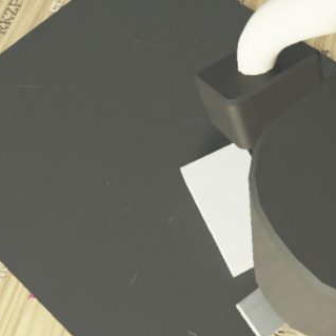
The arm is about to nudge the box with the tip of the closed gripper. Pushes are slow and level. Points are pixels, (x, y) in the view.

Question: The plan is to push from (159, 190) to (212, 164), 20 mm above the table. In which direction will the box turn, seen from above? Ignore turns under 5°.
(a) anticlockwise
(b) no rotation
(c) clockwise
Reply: c
